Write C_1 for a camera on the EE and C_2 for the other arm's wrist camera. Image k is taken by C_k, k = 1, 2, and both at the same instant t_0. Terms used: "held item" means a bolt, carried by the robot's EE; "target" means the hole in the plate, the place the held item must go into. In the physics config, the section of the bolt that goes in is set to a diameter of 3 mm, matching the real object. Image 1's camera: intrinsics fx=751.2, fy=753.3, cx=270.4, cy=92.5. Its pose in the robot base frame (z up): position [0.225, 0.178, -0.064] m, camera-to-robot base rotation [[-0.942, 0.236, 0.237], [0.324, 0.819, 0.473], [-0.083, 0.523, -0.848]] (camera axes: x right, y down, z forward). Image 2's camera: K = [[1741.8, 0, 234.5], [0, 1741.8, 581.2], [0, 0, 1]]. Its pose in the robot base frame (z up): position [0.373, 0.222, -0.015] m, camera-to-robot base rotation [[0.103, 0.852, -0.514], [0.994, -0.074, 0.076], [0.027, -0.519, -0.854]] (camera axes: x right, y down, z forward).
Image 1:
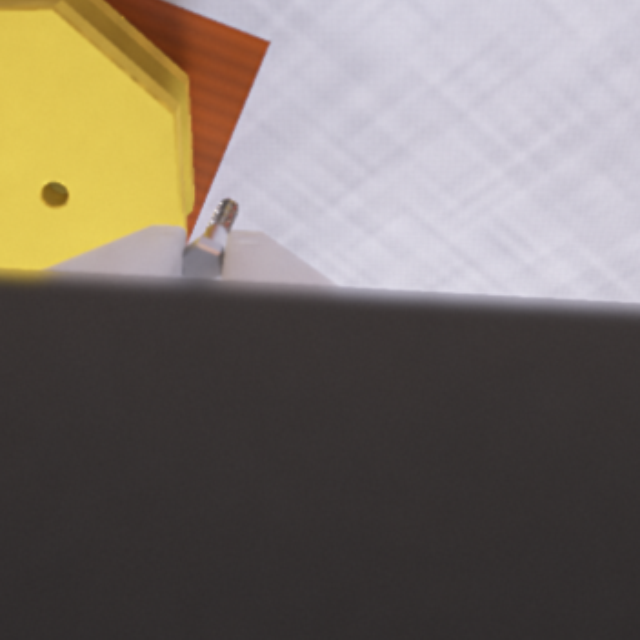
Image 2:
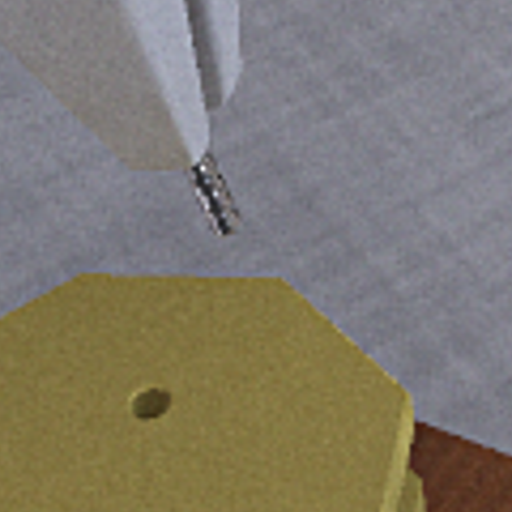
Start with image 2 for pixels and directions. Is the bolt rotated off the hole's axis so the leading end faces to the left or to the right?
right
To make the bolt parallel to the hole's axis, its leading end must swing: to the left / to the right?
left
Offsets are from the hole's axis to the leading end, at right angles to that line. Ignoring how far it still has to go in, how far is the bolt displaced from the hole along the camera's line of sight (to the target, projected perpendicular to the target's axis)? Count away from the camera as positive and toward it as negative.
+20.5 mm
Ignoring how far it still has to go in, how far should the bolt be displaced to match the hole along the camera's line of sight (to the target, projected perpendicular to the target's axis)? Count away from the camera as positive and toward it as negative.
-20.5 mm
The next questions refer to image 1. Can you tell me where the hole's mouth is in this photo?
(54, 194)
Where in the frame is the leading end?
(228, 208)
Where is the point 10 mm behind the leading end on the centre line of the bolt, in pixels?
(215, 236)
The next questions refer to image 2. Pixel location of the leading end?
(227, 225)
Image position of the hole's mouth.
(149, 402)
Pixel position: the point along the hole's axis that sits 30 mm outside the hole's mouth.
(70, 124)
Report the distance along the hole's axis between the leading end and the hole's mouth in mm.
0.4 mm
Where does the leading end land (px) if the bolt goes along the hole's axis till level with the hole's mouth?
(228, 228)
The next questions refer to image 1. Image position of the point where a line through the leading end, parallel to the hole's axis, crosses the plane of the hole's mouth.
(228, 206)
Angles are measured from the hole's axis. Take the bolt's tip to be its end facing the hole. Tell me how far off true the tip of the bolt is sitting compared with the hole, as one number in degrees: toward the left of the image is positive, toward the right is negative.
-9°
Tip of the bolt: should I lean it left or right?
Left.
